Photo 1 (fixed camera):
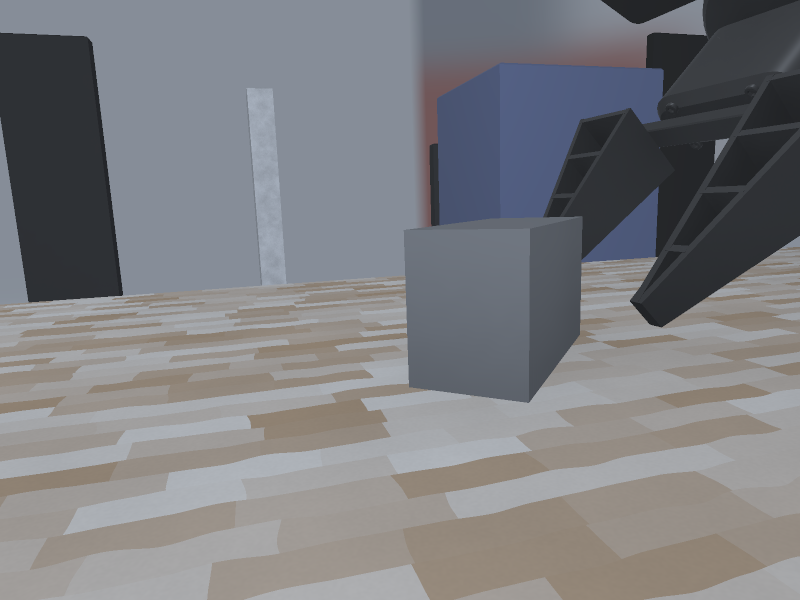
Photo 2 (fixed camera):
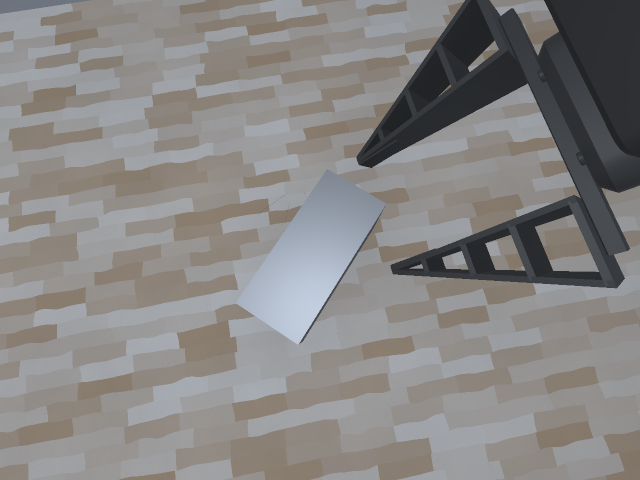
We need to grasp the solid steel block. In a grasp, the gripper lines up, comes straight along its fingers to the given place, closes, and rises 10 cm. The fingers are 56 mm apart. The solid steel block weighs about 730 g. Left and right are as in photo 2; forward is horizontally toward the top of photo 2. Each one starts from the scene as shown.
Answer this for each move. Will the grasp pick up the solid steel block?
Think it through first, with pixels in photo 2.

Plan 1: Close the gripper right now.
Open fingertips: [365, 166] and [396, 264]
Their height above the table: 12 mm
Way in: clear.
The fingers overlap it by 1 mm from their tips.
They only catch its edge, so the first finger pushes it aside.
Answer: No.

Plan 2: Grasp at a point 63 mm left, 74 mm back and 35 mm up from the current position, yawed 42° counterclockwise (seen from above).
Open fingertips: [182, 326] and [298, 409]
Their height above the table: 46 mm
Way in: clear.
Between the pads: nothing. They close 11 mm to the side of it.
Answer: No.
